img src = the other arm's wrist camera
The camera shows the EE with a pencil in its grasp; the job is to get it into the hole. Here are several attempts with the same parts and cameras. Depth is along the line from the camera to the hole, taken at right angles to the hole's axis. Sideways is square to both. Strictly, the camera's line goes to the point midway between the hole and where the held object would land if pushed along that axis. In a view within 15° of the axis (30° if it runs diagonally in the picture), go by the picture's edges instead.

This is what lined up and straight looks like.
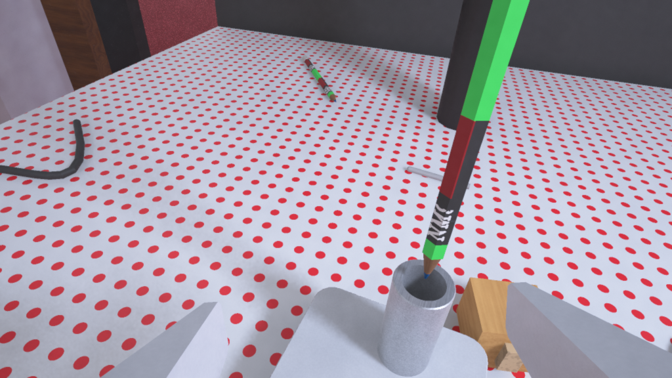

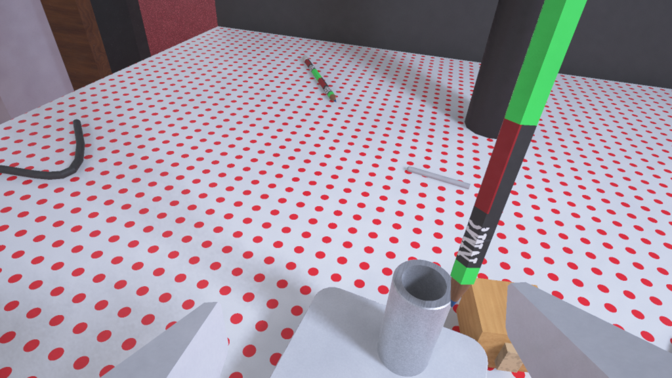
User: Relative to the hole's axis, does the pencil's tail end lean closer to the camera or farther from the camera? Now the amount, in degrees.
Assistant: 5 deg farther

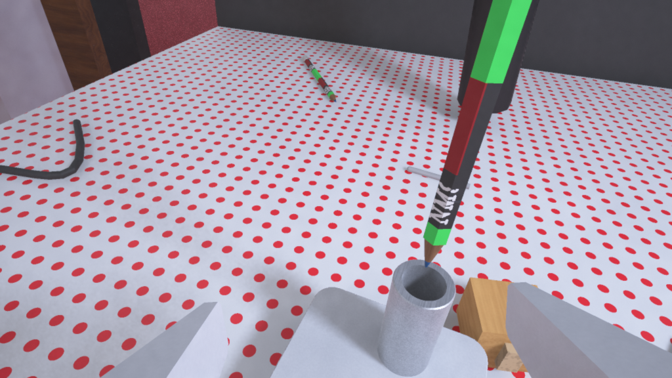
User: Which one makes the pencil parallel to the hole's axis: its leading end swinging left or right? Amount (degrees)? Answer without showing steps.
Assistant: 1 deg right
